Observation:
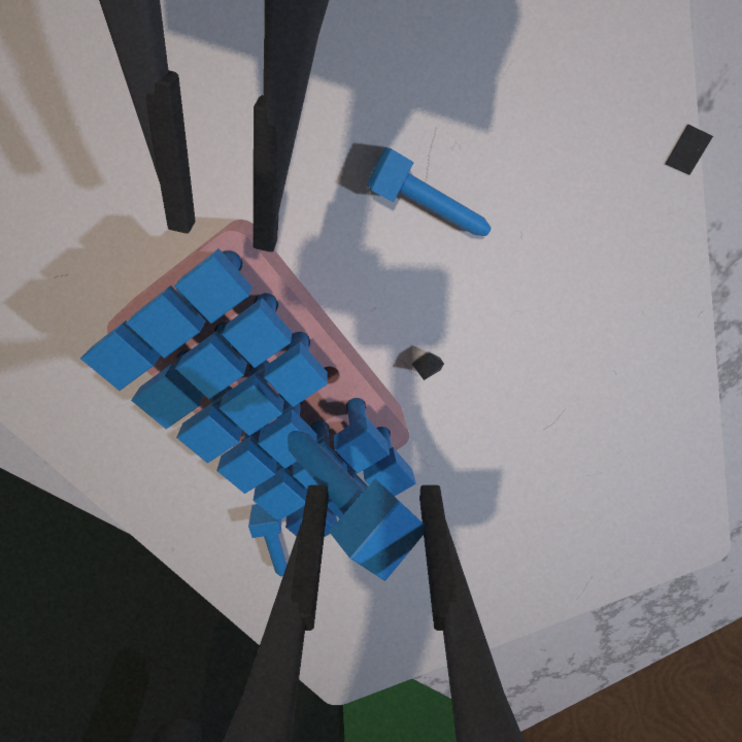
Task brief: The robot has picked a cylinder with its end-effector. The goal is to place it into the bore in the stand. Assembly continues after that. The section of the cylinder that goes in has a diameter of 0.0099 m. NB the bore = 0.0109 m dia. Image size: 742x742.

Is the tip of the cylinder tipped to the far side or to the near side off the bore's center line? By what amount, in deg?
7 deg to the far side
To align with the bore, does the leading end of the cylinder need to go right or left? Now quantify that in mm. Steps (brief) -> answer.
Tip at (293, 436), bore at (328, 375)
Gap along the axis ≈ 68.4 mm
Pushed straight in, it lands at (299, 357)
Its miss has a component of 29.8 px left
Scale that way ≈ 1.88 px/mm
Offset = 29.8 / 1.88 = 15.9 mm
Final answer: 15.9 mm right
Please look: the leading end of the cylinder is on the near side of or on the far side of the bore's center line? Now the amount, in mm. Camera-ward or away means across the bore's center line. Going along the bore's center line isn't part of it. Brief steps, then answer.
Tip at (293, 436), bore at (328, 375)
Gap along the axis ≈ 68.4 mm
Pushed straight in, it lands at (299, 357)
Its miss has a component of 18.5 px to the near side
Scale that way ≈ 1.63 px/mm
Offset = 18.5 / 1.63 = 11.3 mm
Final answer: 11.3 mm to the near side
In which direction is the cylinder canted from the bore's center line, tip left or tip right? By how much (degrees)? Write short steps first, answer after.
Tip at (293, 436)
50 mm back along its center line: (361, 510)
If it were straight, that would be at (286, 540)
The difference has a component of 75.8 px right
At about 3.33 px/mm, that's 75.8 / 3.33 = 22.8 mm
Its back end leans asin(22.8 / 50) = 27° that way, so its tip points left
Final answer: 27 deg left
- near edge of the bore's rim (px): (329, 366)
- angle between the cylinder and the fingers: 35 deg
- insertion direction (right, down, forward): [-0.11, -0.47, 0.87]
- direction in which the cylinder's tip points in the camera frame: [-0.56, -0.33, 0.76]
